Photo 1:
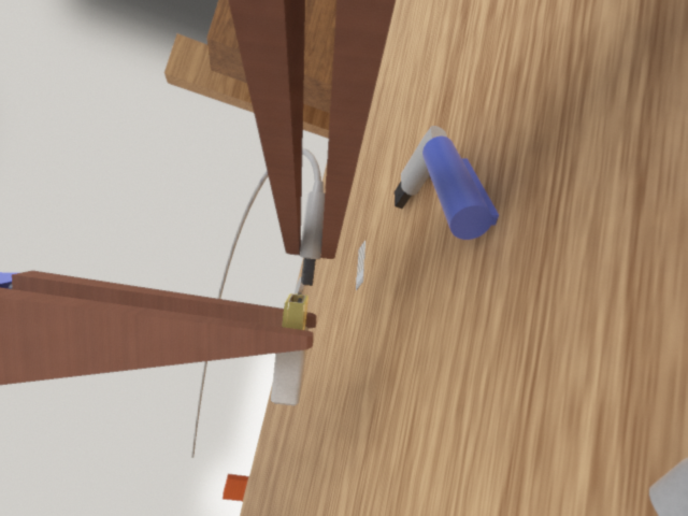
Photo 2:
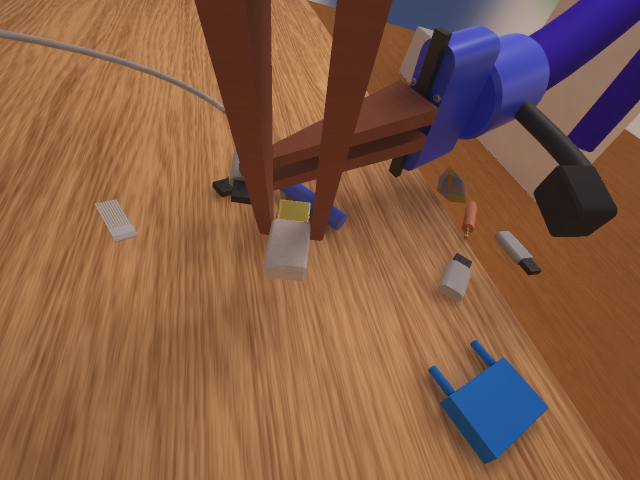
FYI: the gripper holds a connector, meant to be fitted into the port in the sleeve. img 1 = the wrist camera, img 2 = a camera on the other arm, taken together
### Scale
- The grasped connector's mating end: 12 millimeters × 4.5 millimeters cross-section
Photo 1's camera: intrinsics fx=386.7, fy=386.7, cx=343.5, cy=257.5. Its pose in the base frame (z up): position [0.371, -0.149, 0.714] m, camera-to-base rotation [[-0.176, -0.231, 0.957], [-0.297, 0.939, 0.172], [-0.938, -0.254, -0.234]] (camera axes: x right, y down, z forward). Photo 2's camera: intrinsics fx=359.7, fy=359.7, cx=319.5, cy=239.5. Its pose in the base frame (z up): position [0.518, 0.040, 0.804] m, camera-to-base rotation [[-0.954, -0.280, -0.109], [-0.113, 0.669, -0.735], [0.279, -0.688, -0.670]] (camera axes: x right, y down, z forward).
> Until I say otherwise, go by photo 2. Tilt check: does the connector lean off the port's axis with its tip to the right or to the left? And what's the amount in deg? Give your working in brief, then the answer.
Tip at [243, 200]
10 mm back along its center line: [244, 186]
If it were straight, that would be at [247, 186]
The difference has a component of 2.0 px to the left
At about 1.97 px/mm, that's 2.0 / 1.97 = 1.0 mm
Its tail end leans asin(1.0 / 10) = 6° that way, so its tip points to the right
So: right, 6°
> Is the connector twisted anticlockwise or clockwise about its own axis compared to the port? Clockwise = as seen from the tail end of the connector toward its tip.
anticlockwise
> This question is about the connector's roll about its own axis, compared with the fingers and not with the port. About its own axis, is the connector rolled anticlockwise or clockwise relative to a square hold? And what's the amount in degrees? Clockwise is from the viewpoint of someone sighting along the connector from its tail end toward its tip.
anticlockwise, 9°
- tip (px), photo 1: [306, 284]
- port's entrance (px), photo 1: [297, 298]
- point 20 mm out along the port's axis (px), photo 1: [302, 248]
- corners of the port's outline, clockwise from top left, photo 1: [292, 294], [304, 295], [301, 303], [289, 301]
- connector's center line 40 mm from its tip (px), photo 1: [317, 197]
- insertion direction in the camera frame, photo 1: [-0.12, 0.99, 0.12]
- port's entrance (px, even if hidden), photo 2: [294, 205]
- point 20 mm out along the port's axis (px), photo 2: [299, 178]
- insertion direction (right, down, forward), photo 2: [-0.07, 0.80, -0.60]
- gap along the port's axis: 0.8 mm
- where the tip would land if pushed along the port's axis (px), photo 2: [242, 202]
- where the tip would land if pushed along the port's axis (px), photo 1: [306, 285]
